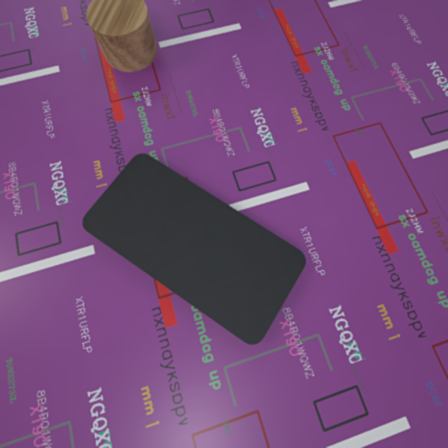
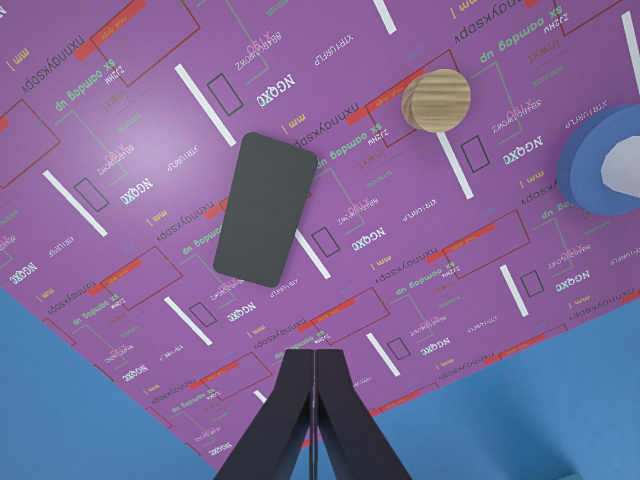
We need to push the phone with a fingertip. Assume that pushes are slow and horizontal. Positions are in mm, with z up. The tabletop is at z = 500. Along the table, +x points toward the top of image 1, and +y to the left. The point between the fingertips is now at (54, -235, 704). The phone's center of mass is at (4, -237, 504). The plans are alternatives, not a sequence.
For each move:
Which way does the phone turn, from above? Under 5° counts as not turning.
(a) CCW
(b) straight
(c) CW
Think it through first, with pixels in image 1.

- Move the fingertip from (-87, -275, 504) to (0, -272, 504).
Center of mass: (193, 241)
Path: (255, 400) to (247, 247)
Looking along the push, its line passes 35 mm right of the center of mass.
Pushing on the right turns it counterclockwise.
Answer: a

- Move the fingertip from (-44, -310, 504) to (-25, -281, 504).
Center of mass: (193, 241)
Path: (312, 319) to (262, 286)
Looking along the push, its line passes 1 mm right of the center of mass.
That leaves almost no lever to turn it.
Answer: b
